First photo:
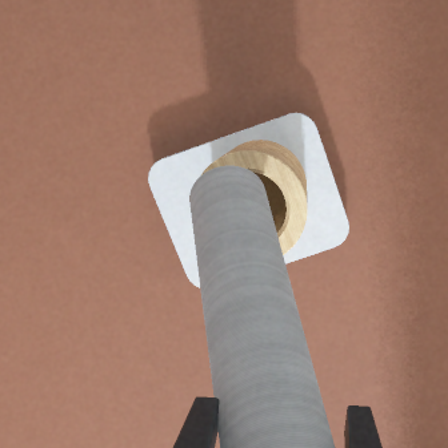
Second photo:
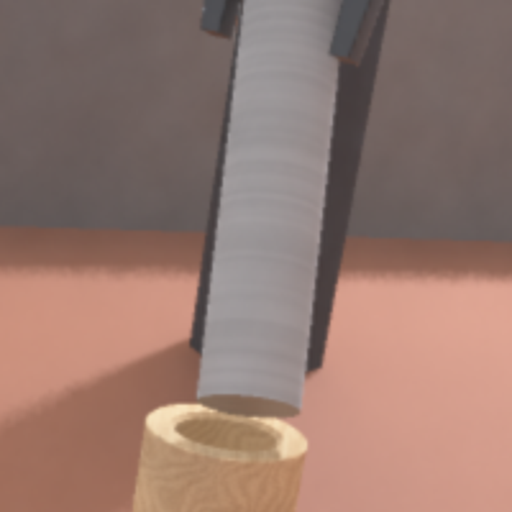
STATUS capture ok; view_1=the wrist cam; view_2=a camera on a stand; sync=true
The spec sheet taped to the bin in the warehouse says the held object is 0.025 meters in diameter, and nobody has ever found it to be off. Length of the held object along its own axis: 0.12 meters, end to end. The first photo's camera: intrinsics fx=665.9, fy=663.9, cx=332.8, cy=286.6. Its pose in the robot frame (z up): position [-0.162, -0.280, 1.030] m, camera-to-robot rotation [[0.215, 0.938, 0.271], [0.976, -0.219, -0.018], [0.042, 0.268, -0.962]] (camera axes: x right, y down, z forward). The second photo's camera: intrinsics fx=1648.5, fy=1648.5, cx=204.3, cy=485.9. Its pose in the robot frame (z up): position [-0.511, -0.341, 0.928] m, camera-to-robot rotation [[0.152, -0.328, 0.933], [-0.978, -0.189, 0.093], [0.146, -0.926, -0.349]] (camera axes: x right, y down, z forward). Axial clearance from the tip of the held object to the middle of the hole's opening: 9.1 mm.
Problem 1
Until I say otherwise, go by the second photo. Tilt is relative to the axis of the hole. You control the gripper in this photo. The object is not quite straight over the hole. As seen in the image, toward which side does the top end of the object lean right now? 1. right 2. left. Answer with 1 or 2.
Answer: 2
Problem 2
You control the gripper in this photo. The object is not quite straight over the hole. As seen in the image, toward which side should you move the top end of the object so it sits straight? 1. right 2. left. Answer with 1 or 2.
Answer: 1
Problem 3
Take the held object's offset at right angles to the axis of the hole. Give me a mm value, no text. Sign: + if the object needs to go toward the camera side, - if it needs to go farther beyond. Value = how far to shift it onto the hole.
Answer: -6.8
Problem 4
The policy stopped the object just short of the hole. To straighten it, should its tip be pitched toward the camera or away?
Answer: Its tip should be pitched away from the camera.
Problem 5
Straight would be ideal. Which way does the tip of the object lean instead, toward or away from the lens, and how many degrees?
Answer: Toward the lens, 29°
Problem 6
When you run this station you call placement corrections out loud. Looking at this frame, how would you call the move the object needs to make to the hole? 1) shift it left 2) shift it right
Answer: 1
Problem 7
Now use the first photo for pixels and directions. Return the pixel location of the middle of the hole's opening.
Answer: (249, 209)
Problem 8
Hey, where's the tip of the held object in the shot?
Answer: (228, 198)
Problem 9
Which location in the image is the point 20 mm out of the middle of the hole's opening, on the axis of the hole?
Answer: (244, 219)
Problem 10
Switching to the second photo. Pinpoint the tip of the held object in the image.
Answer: (248, 406)
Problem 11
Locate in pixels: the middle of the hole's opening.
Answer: (226, 430)
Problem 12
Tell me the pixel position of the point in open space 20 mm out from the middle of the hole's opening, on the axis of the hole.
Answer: (239, 352)
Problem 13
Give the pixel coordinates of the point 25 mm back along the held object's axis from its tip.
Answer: (260, 305)
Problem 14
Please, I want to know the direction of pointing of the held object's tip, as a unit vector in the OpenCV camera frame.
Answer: [-0.12, 0.98, -0.15]
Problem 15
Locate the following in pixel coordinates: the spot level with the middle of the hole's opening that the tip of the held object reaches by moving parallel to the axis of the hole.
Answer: (242, 442)
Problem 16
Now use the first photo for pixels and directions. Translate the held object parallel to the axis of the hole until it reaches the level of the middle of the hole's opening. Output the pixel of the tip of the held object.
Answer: (231, 194)
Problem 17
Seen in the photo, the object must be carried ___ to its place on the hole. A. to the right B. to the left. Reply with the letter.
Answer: A
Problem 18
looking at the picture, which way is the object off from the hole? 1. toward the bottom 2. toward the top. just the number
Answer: 2
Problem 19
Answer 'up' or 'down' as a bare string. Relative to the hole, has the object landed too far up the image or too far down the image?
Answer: up
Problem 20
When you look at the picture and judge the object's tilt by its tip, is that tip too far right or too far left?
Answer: The tip is too far left.
